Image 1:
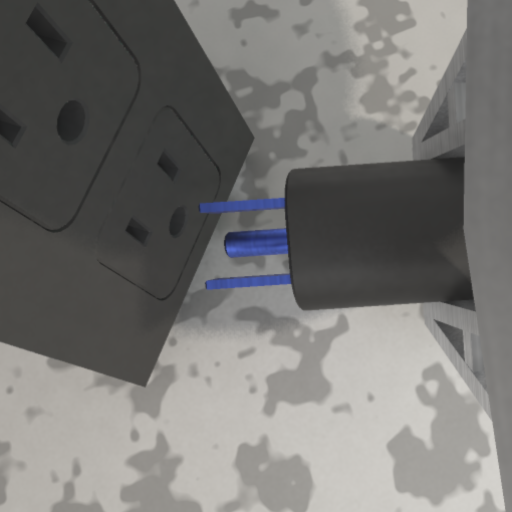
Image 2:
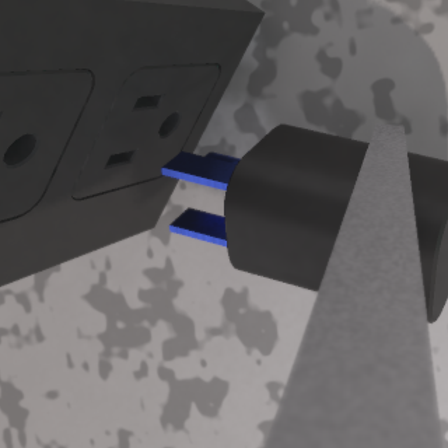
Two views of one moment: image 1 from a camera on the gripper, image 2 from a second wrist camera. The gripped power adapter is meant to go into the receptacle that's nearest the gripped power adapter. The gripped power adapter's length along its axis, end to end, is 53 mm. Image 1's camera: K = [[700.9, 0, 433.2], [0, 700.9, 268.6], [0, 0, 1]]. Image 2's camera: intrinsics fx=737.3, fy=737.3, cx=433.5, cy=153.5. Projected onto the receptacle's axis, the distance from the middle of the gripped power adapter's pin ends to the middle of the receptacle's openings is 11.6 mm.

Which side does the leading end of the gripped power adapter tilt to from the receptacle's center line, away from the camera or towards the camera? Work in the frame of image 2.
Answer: Away

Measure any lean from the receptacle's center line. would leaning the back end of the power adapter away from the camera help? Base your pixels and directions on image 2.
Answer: yes

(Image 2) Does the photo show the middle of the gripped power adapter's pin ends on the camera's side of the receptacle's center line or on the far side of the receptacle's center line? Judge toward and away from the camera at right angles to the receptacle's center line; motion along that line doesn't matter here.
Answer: Far side

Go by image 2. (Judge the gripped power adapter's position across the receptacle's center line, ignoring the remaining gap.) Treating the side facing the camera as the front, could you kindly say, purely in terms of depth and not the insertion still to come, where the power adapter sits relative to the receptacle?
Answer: Behind it

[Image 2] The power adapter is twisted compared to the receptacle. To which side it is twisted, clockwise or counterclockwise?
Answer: Counterclockwise

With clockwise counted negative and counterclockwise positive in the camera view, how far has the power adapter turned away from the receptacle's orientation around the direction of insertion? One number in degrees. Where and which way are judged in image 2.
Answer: +20°

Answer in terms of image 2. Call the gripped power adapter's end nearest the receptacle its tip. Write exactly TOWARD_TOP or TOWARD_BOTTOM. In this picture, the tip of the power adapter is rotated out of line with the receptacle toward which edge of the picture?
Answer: TOWARD_BOTTOM
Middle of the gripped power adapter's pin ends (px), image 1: (217, 245)
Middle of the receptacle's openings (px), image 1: (166, 209)
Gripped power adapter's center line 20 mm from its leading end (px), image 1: (330, 238)
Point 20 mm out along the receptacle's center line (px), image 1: (269, 240)
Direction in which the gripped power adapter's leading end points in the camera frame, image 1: [-1.00, 0.07, 0.01]
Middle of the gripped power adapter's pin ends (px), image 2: (189, 177)
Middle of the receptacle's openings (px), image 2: (152, 128)
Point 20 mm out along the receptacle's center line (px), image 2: (233, 186)
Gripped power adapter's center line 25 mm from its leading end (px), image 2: (309, 207)
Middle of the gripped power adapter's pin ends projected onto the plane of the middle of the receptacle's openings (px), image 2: (143, 144)
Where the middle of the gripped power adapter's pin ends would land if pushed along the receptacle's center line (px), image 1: (157, 227)

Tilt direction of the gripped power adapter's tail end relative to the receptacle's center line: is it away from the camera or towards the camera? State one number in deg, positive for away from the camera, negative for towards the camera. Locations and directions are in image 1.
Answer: 5
